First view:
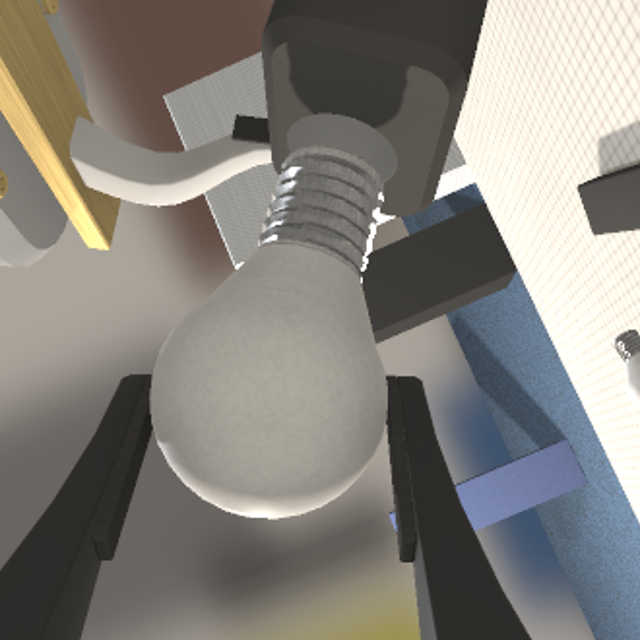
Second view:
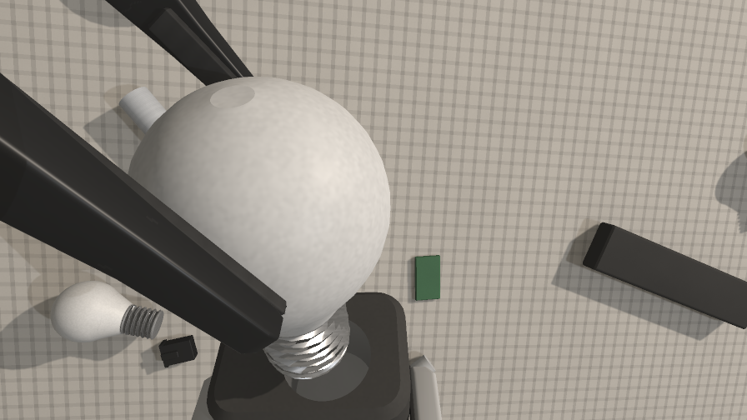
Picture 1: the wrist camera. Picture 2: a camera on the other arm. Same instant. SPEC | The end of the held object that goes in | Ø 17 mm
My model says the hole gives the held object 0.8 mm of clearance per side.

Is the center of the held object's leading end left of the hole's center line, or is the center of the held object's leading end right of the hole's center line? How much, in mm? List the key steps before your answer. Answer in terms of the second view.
Leading end at (308, 339), hole at (326, 355)
Gap along the axis ≈ 6.6 mm
Pushed straight in, it lands at (313, 354)
Its miss has a component of 12.6 px left
Scale that way ≈ 4.91 px/mm
Offset = 12.6 / 4.91 = 2.6 mm
Answer: left, 2.6 mm
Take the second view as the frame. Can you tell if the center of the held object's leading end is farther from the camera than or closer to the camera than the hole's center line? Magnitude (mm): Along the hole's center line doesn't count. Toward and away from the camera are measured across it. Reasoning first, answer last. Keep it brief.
The second view: leading end at (308, 339), hole at (326, 355)
The first view: leading end at (334, 178), hole at (341, 153)
Let g be the gap along the axis, d the offset away from the second view's camera, and s the offset to the right in the second view
s ≈ -2.6 mm
In the second view it looks 4.0 mm out along the axis: 0.45 g + 0.89 d + 0.03 s = 4.0
In the first view it looks 3.8 mm out along the axis: 0.82 g - 0.25 d + 0.51 s = 3.8
Solving: g = 6.6 mm, d = 1.2 mm
Answer: farther, 1.2 mm
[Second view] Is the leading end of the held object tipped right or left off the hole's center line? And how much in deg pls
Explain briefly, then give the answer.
Leading end at (308, 339)
50 mm back along its center line: (242, 126)
If it were straight, that would be at (242, 126)
The difference has a component of 0.1 px left
At about 9.07 px/mm, that's 0.1 / 9.07 = 0.0 mm
Its tail end leans asin(0.0 / 50) = 0° that way
Answer: 0°
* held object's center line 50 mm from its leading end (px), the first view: (245, 486)
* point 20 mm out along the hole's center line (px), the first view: (310, 261)
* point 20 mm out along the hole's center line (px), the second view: (312, 303)
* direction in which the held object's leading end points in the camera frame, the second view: [0.04, 0.70, 0.71]
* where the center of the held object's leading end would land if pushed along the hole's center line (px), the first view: (344, 143)
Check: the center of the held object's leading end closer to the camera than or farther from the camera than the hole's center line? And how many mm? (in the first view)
closer, 2.8 mm
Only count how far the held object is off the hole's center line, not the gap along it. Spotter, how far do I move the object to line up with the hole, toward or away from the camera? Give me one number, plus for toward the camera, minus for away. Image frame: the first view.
-2.8 mm
